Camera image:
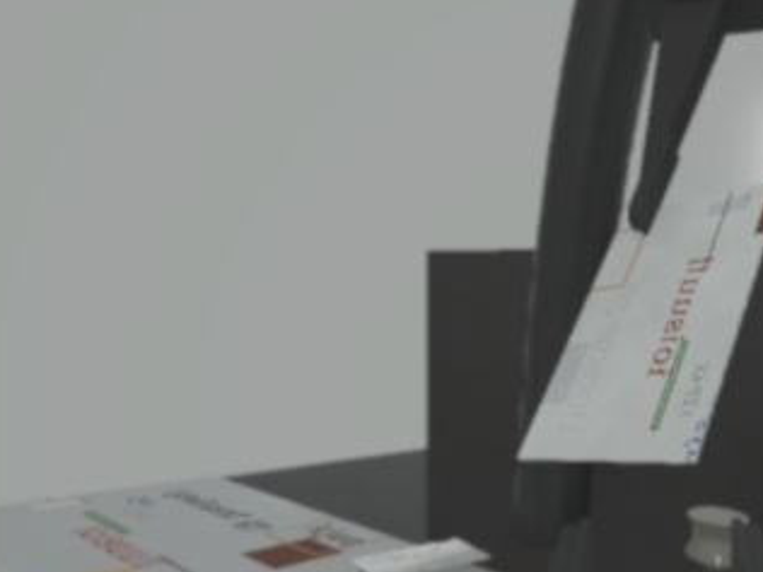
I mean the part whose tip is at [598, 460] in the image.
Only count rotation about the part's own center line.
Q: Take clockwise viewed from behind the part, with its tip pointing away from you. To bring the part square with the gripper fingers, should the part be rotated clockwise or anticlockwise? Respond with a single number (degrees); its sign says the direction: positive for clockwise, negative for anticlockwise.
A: -14.7
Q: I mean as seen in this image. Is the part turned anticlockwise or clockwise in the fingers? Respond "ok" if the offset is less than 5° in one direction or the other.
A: anticlockwise
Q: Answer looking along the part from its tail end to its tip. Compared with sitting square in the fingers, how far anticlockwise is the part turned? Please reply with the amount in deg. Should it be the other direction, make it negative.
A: -14.7
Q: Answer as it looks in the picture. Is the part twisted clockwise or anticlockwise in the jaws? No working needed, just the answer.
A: anticlockwise
